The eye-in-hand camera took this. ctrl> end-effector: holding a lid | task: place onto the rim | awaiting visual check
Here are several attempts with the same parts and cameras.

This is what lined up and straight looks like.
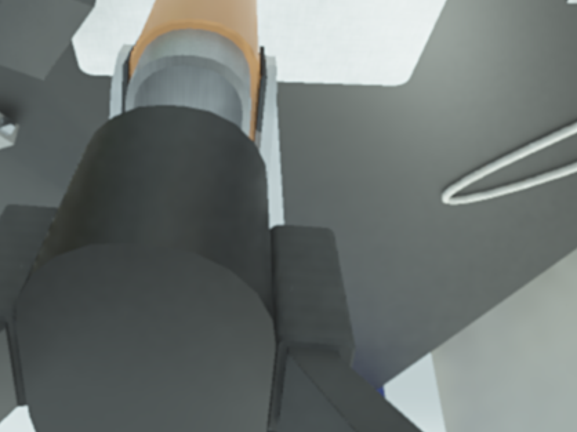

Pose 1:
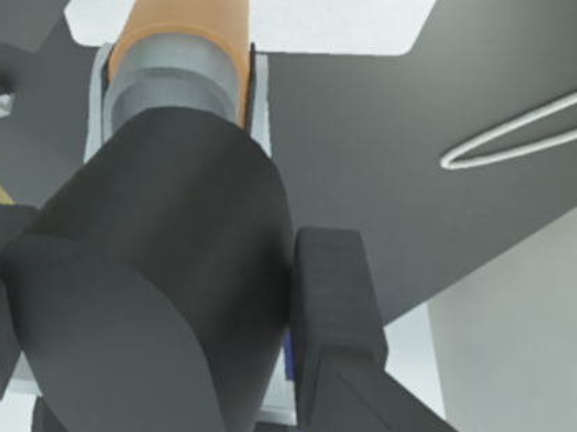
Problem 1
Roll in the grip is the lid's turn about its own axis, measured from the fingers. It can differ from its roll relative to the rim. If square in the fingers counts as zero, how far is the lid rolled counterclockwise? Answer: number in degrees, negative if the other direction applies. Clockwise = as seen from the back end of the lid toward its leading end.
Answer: +14.2
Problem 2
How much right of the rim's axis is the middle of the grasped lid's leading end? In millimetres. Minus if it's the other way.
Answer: +8.9
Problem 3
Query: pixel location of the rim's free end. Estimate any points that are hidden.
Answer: (169, 153)

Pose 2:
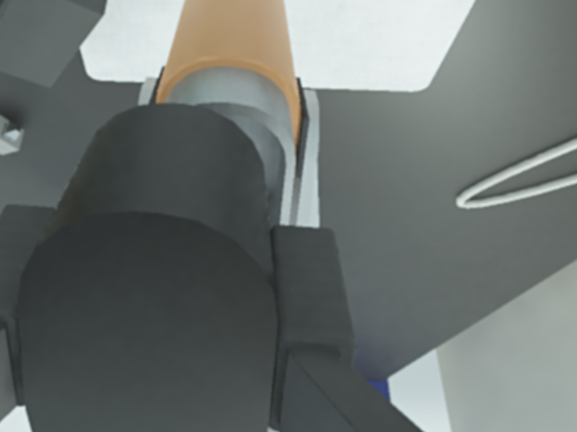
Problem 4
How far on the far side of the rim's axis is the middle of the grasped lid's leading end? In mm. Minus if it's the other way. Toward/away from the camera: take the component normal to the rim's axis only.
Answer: -0.1
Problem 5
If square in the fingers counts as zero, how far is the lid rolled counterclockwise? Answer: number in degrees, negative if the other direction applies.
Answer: 0.0
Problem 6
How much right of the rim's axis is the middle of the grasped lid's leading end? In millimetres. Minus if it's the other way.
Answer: -8.8
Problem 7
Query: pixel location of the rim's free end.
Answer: (222, 192)

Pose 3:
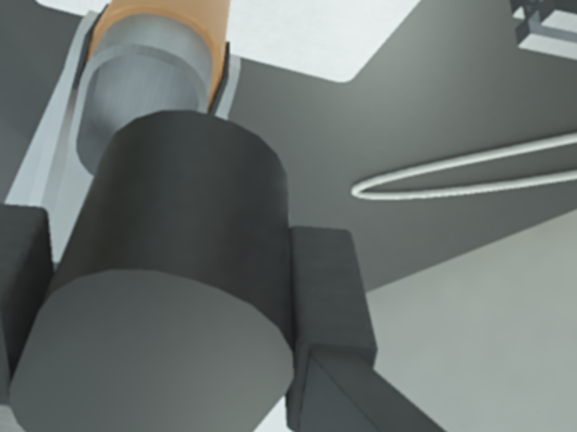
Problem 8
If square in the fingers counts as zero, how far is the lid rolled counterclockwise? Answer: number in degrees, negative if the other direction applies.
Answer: -19.7
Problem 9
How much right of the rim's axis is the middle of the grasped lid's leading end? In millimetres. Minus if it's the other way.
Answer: +12.2
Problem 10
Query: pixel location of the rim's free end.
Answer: (135, 127)
